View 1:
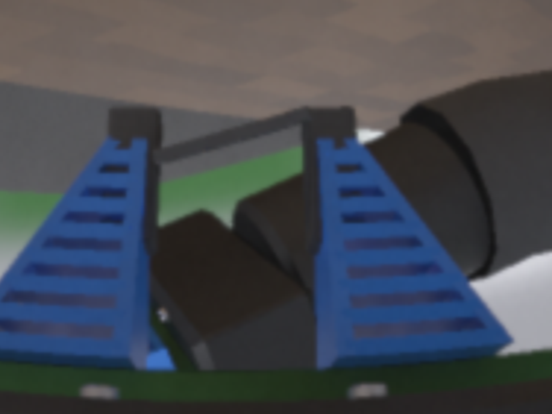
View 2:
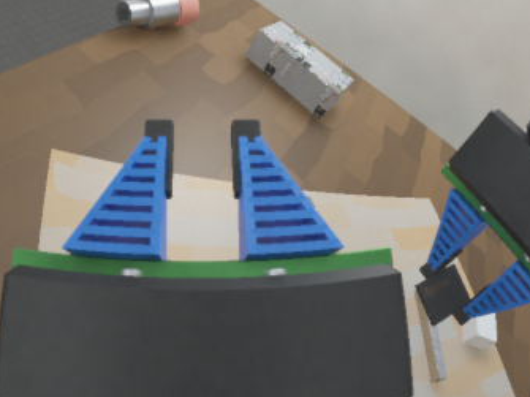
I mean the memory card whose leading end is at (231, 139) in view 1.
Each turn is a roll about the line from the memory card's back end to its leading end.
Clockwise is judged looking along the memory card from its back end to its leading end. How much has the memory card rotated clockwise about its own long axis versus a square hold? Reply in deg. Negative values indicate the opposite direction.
-16.4
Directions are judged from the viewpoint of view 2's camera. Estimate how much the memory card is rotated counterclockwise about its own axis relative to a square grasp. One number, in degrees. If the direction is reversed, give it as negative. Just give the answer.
-16.4
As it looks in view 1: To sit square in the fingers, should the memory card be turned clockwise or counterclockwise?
clockwise
